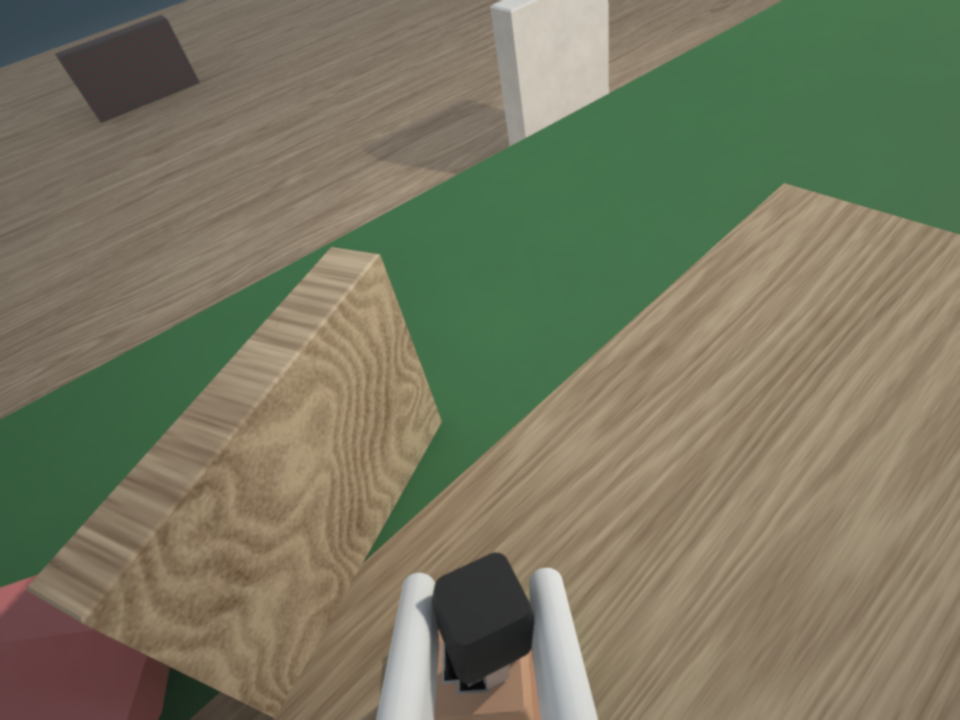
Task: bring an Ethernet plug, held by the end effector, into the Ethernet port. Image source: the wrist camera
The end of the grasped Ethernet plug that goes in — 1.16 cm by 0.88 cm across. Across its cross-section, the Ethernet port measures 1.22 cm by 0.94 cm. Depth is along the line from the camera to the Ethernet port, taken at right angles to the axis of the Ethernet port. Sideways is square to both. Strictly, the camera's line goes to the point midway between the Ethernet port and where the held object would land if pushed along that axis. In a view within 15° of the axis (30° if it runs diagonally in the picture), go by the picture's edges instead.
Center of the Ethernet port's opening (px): x=472, y=660
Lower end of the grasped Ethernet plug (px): x=487, y=658
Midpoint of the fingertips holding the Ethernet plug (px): x=483, y=610
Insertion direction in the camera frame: [0.17, 0.66, 0.73]
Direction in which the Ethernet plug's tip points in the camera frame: [0.04, 0.68, 0.73]
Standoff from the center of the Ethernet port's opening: 0.9 mm
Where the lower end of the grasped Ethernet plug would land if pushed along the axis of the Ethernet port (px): x=487, y=659

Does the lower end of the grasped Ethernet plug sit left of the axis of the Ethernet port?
No

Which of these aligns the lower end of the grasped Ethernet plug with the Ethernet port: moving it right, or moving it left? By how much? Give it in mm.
Left, 2.9 mm

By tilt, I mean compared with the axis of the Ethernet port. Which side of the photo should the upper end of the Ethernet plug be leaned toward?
The left.

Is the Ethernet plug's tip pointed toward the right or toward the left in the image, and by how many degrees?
Toward the left, 7°

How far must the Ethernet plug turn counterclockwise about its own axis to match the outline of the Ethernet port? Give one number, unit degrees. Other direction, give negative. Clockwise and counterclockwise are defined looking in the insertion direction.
-23

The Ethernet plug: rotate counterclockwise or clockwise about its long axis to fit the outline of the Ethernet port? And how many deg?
Clockwise, 23 degrees
